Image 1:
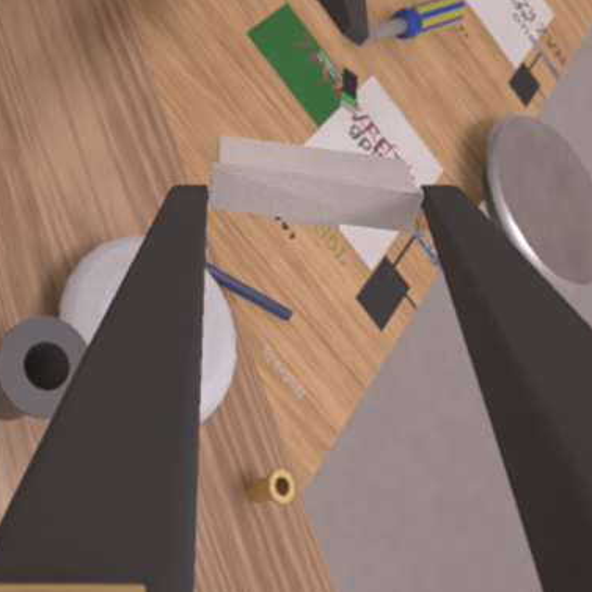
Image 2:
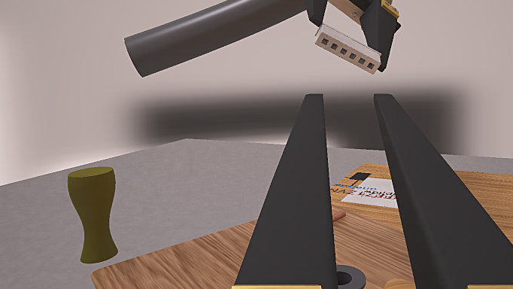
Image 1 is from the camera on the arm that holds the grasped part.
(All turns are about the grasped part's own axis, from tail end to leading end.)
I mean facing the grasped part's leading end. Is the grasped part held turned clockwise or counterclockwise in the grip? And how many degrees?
8 degrees counterclockwise
